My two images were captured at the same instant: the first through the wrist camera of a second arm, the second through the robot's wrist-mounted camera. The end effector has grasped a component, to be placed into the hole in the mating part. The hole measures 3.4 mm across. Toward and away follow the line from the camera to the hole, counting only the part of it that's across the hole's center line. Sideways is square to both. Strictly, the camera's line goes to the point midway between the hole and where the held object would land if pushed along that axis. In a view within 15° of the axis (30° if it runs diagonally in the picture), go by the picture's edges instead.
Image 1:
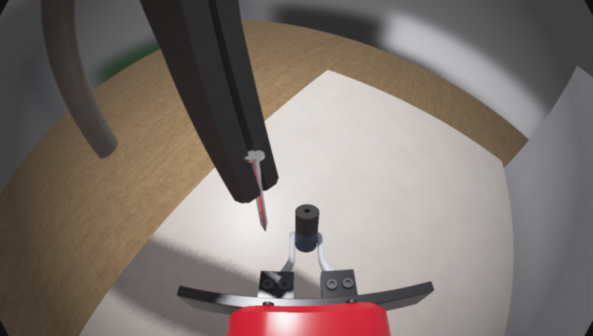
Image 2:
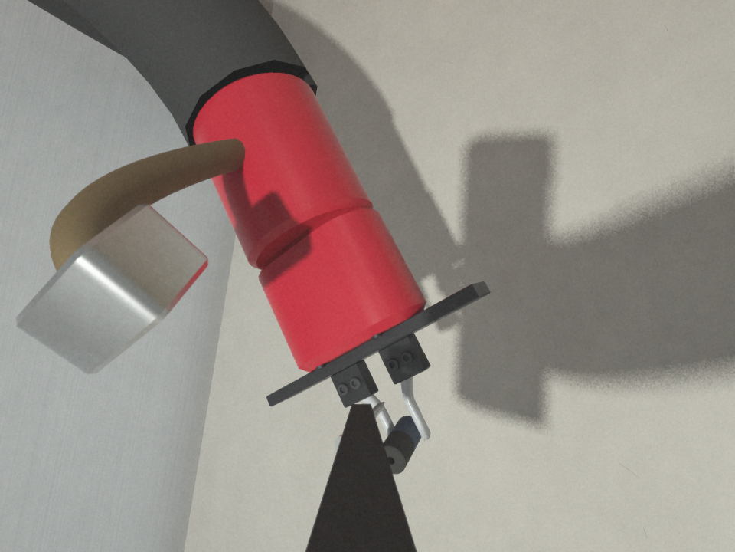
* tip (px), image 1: (265, 231)
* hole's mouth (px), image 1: (307, 210)
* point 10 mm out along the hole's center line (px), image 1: (307, 194)
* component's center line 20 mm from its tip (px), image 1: (258, 190)
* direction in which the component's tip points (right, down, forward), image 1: [0.03, 0.88, 0.48]
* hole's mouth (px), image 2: (390, 460)
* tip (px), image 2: (384, 402)
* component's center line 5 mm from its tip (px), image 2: (379, 407)
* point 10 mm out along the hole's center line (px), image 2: (381, 475)
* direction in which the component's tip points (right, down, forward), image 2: [0.40, -0.14, 0.90]
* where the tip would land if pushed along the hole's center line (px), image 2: (392, 391)
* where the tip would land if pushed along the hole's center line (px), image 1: (267, 246)

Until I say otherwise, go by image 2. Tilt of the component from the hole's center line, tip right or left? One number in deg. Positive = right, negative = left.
2

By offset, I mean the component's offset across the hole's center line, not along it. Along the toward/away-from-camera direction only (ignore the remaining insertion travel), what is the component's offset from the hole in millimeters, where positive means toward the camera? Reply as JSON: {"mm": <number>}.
{"mm": 27.5}
